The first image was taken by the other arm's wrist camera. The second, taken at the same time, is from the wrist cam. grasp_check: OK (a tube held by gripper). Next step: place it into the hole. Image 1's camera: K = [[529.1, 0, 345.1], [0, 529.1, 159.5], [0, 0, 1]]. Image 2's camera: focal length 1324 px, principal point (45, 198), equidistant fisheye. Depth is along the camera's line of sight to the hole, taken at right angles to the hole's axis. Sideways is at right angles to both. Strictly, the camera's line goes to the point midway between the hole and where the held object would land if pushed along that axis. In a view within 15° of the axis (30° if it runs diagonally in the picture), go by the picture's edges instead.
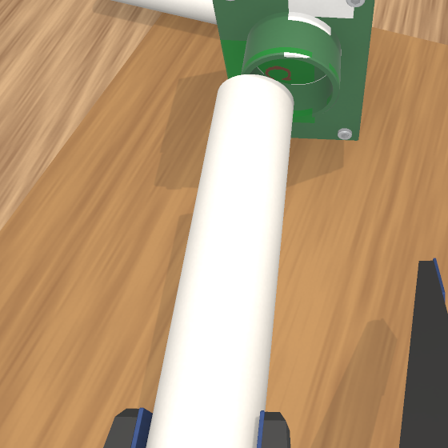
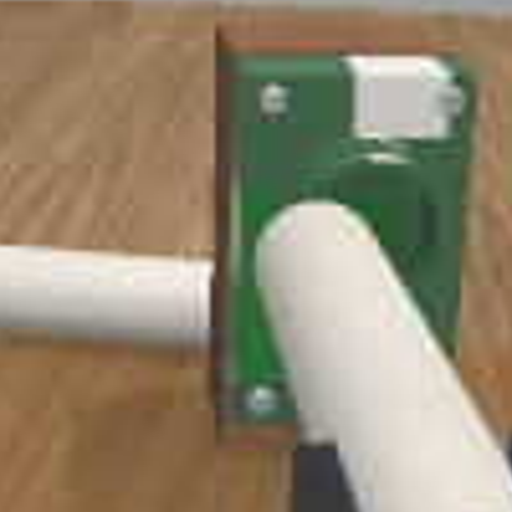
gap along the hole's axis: 0.2 mm
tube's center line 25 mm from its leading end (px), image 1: (245, 171)
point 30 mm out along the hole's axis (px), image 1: (281, 177)

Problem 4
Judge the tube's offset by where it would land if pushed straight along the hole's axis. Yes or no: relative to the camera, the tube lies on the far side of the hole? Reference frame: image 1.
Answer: Yes
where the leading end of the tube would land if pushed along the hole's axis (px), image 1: (255, 100)
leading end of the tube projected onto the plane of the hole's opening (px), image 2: (315, 260)
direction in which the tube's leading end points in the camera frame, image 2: [0.04, -0.29, 0.96]
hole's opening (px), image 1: (290, 89)
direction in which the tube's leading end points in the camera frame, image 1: [0.02, -0.83, 0.56]

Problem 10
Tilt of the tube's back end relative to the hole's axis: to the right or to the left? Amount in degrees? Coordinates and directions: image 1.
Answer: 0°
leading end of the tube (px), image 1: (255, 100)
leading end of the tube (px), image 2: (315, 260)
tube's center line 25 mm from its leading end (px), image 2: (338, 311)

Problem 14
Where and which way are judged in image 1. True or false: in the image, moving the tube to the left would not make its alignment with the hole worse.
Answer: False

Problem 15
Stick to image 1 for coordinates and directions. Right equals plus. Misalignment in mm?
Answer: -9.4 mm
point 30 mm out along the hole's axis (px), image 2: (408, 290)
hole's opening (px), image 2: (372, 231)

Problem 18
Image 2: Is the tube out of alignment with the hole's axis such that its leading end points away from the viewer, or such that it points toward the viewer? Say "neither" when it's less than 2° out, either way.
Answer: neither
